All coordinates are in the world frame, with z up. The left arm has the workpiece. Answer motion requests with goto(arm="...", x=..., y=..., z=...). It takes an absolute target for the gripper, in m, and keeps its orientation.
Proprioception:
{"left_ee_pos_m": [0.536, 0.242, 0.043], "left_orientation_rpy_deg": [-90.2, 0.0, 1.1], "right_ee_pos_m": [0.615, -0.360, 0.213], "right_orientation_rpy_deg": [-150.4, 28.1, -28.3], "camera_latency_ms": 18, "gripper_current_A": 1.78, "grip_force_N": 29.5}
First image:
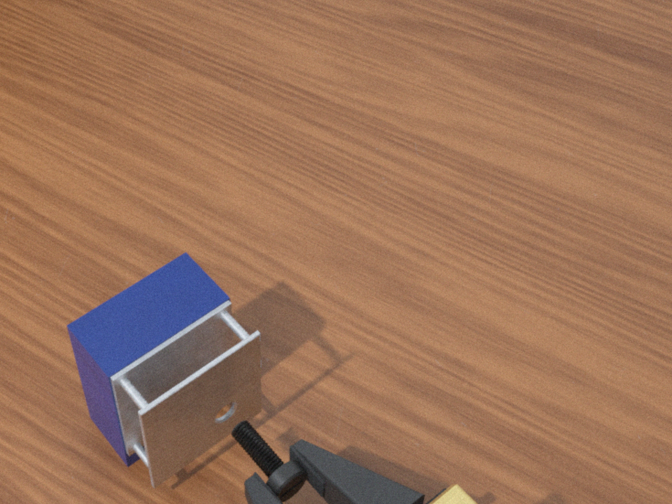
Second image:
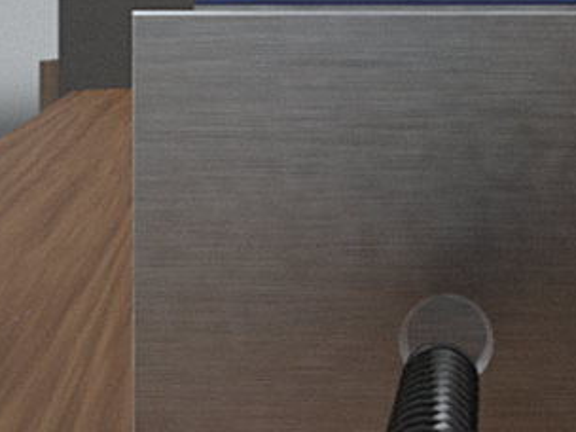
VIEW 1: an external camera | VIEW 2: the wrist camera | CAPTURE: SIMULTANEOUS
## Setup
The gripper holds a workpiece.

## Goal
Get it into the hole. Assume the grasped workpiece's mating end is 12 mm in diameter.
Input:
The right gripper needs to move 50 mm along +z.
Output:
goto(arm="right", x=0.615, y=-0.360, z=0.263)
